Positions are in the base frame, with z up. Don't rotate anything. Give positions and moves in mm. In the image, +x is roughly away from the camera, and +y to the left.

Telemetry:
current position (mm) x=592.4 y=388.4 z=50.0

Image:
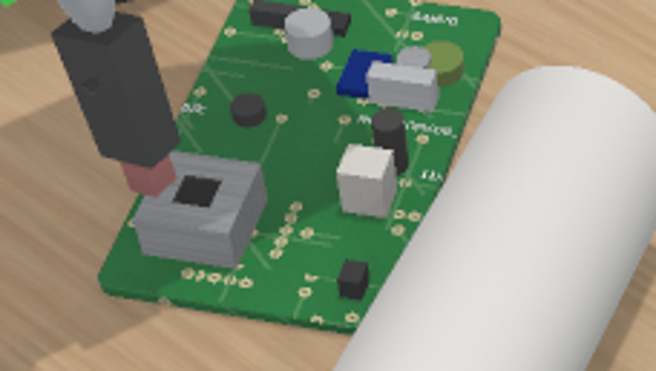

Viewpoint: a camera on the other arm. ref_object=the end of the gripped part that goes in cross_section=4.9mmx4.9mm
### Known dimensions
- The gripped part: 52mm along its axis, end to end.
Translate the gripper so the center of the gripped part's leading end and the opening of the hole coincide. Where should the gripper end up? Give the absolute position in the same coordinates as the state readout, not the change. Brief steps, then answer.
Now at x=592.4 y=388.4 z=50.0
Move by x=2.6 y=-5.4 z=-4.3
x: 592.4 + 2.6 = 595.0
y: 388.4 - 5.4 = 383.0
z: 50.0 - 4.3 = 45.7
=> x=595.0 y=383.0 z=45.7
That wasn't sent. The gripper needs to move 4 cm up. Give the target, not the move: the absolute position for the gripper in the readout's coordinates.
x=592.4 y=388.4 z=90.0
